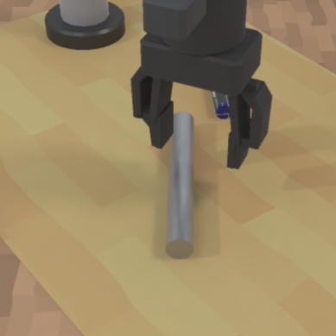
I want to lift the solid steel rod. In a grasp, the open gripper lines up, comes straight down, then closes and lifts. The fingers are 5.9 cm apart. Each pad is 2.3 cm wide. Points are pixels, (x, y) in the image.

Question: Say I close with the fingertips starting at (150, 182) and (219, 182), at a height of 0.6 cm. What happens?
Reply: It's held firmly, and lifts cleanly.
